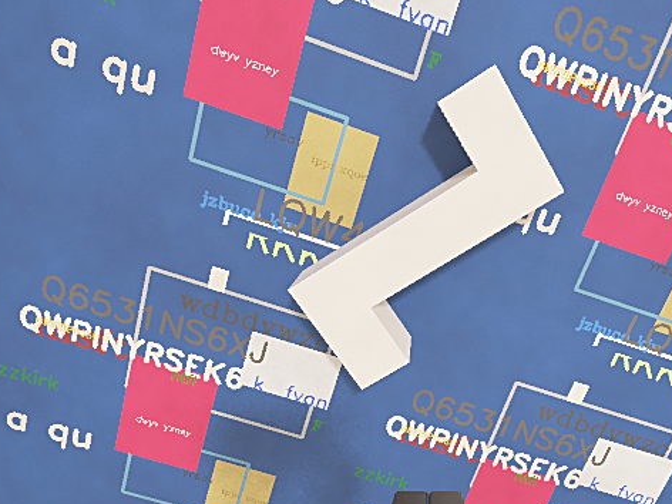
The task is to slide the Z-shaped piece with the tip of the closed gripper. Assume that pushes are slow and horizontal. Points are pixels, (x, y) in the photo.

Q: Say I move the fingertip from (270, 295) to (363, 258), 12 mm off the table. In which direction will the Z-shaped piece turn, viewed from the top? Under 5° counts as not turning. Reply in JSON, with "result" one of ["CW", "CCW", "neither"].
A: {"result": "neither"}

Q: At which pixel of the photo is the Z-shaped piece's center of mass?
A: (422, 234)

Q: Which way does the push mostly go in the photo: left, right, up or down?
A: right
